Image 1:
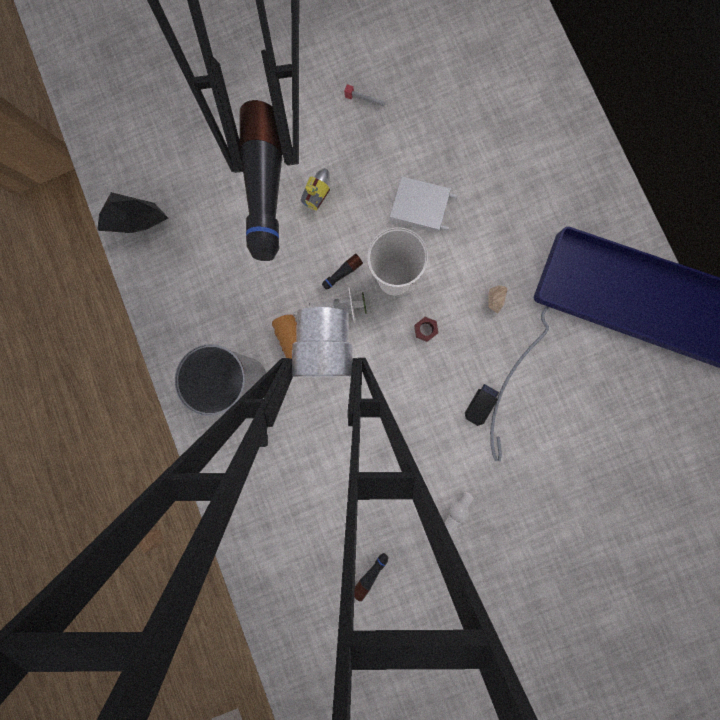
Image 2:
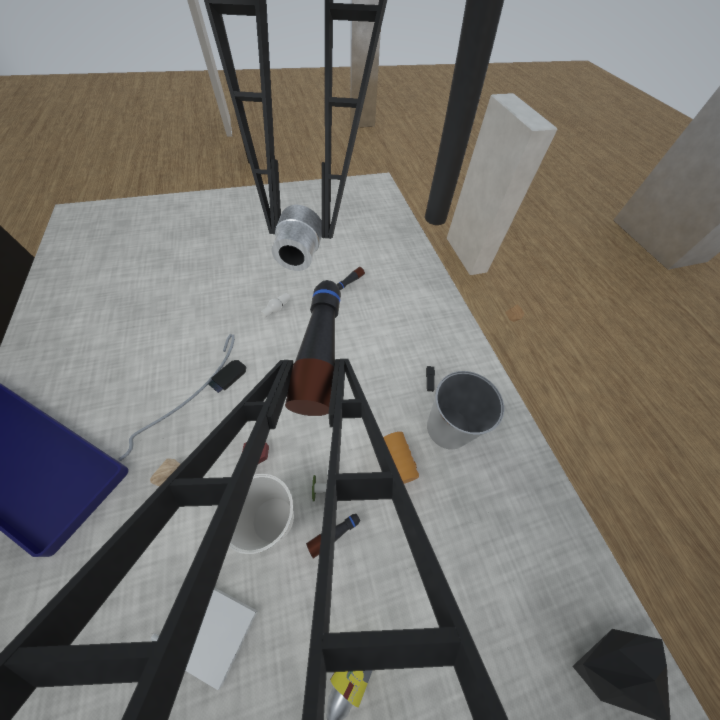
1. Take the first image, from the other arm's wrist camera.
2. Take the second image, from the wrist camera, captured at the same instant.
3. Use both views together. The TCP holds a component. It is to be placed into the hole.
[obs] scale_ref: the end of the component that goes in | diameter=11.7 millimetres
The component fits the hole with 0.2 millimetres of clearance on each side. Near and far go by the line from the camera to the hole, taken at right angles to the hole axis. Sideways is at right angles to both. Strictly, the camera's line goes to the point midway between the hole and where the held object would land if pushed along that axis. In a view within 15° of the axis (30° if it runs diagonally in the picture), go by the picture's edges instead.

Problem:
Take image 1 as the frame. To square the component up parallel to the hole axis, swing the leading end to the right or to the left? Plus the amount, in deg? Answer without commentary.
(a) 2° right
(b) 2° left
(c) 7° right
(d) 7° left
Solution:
b

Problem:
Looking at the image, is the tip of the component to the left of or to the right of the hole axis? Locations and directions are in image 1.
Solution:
Left

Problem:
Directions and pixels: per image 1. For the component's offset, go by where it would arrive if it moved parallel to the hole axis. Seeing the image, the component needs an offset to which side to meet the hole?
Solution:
The right

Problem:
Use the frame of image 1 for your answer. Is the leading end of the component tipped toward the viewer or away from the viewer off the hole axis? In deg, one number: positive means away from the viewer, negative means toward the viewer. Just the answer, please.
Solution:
-1
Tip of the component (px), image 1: (263, 256)
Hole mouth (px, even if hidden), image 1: (322, 313)
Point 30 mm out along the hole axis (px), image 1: (323, 237)
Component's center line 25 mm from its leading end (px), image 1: (262, 193)
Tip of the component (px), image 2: (328, 286)
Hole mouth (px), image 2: (291, 255)
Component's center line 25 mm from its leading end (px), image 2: (320, 334)
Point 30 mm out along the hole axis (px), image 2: (275, 303)
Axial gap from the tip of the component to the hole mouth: 20.9 mm
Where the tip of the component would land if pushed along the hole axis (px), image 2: (336, 253)
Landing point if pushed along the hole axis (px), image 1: (262, 311)
